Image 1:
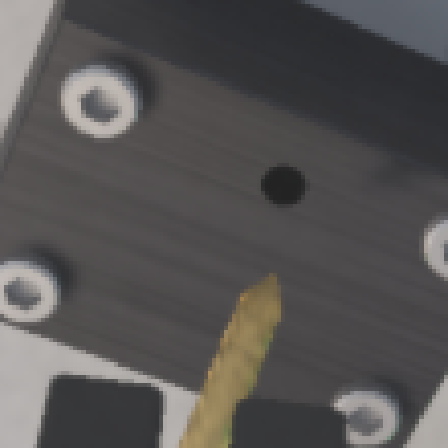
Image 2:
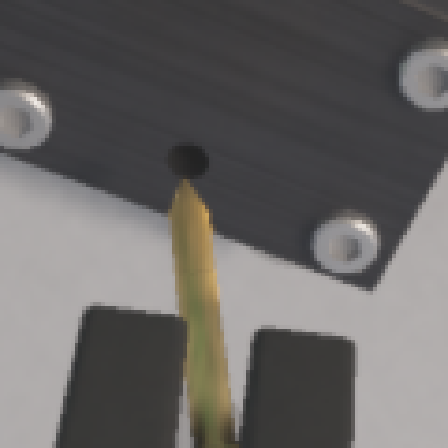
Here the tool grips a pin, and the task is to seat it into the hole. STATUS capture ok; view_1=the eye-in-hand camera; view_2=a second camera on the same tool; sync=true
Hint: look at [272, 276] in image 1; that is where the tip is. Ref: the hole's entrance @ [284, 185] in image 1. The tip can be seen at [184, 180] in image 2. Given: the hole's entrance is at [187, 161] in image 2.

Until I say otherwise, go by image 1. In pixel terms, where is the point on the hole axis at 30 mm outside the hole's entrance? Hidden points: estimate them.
[268, 385]
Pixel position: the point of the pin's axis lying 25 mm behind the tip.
[209, 433]
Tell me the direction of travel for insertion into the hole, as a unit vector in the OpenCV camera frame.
[-0.04, -0.66, 0.75]
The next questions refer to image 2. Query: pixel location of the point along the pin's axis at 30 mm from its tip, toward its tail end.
[210, 403]
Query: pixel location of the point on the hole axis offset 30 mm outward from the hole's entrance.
[157, 351]
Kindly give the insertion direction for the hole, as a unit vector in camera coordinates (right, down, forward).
[-0.03, -0.67, 0.74]
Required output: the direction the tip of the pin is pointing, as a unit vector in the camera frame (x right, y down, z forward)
[-0.18, -0.72, 0.68]
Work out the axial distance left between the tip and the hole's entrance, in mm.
9 mm
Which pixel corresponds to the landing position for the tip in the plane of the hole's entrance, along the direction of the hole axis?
[192, 129]
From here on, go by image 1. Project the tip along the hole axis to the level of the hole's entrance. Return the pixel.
[277, 221]
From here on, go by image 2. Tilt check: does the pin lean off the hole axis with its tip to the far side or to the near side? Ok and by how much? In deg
Near side, 2°
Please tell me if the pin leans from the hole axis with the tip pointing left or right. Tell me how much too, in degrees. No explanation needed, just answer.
Left, 9°
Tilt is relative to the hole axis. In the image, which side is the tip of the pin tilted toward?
Left
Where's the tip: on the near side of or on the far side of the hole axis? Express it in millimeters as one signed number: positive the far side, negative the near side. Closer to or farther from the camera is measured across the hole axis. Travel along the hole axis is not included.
-4
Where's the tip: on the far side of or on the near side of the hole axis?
Near side
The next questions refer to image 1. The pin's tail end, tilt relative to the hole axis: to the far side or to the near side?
Near side
